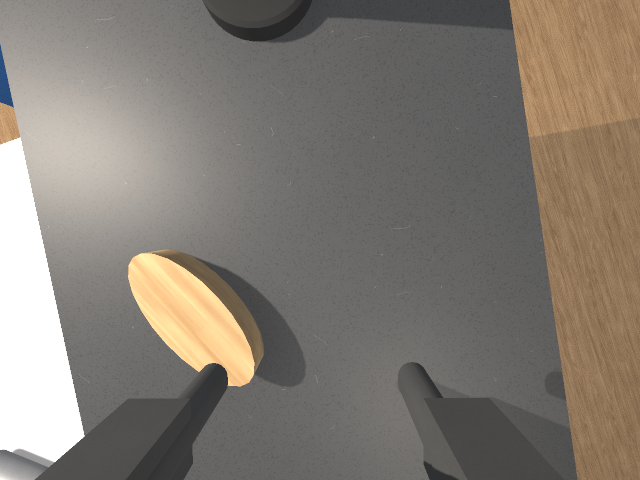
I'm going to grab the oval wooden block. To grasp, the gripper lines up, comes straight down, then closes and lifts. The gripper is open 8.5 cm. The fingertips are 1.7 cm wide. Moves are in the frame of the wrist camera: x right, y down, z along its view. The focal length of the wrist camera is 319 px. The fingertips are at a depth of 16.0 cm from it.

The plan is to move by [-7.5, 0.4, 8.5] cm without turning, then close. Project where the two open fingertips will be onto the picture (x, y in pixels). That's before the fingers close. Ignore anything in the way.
[162, 336] and [271, 335]

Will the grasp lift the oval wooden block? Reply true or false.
true

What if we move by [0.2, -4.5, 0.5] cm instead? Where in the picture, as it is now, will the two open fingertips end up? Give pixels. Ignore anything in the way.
[234, 289] and [399, 287]

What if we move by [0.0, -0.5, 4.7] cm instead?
[249, 340] and [379, 339]
